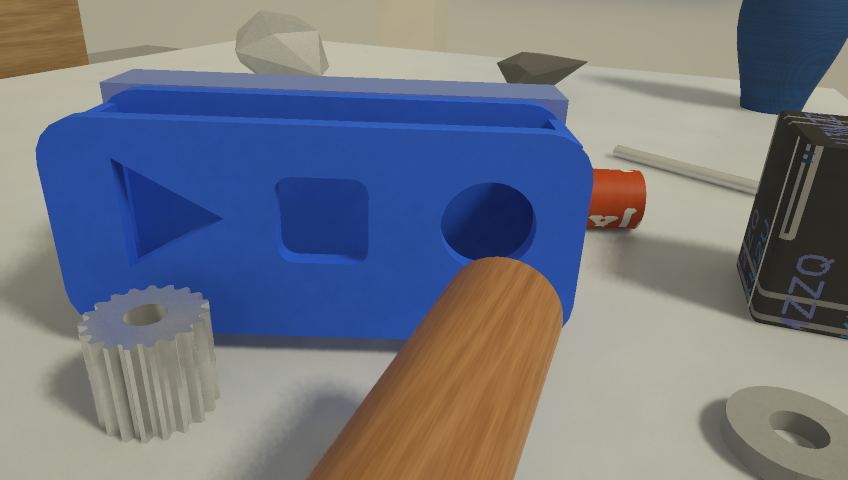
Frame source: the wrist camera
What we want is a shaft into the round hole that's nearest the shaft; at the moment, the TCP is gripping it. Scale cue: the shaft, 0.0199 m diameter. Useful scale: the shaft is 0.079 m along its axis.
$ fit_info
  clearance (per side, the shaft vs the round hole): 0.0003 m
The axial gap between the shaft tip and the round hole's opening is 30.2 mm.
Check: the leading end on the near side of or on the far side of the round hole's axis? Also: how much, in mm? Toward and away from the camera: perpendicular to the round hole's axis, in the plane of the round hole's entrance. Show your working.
Leading end at (505, 305), round hole at (488, 227)
Gap along the axis ≈ 30.2 mm
Pushed straight in, it lands at (487, 232)
Its miss has a component of 4.6 px to the far side
Scale that way ≈ 4.24 px/mm
Offset = 4.6 / 4.24 = 1.1 mm
Answer: Far side, 1.1 mm
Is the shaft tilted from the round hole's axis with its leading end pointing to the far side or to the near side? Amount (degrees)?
Far side, 7°
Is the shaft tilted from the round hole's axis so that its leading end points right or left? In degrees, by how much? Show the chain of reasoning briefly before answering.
Leading end at (505, 305)
30 mm back along its center line: (449, 415)
If it were straight, that would be at (535, 430)
The difference has a component of 80.1 px left
At about 7.91 px/mm, that's 80.1 / 7.91 = 10.1 mm
Its back end leans asin(10.1 / 30) = 20° that way, so its leading end points right
Answer: Right, 20°
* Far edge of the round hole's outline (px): (498, 269)
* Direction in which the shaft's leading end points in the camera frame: [0.36, -0.36, 0.86]
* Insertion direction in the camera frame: [0.00, -0.41, 0.91]
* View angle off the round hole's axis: 25°
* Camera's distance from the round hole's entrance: 13.2 cm
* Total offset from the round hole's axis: 1.1 mm
